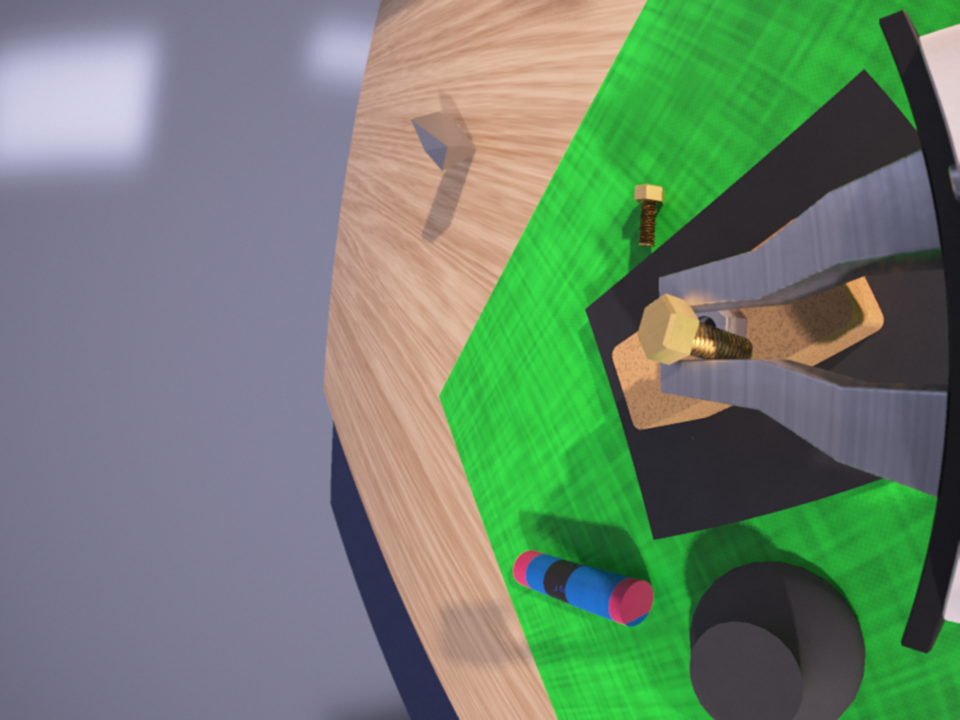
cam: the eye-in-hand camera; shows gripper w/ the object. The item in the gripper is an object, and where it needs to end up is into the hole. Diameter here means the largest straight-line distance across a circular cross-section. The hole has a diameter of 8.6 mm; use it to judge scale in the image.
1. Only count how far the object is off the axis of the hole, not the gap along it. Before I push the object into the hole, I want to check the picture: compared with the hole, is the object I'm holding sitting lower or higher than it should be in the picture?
lower

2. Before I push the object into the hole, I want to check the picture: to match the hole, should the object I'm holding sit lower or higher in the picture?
higher

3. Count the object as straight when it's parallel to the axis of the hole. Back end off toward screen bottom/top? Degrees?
Toward screen top, 13°

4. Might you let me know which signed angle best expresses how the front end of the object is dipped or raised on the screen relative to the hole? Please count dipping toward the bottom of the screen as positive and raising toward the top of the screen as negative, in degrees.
+13°

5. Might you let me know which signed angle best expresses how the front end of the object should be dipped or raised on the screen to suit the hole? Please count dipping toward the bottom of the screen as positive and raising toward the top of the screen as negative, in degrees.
-13°

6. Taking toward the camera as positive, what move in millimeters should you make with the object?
-15 mm

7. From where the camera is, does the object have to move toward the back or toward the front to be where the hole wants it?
back

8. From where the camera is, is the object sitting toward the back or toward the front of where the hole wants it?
front

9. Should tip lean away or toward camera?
away
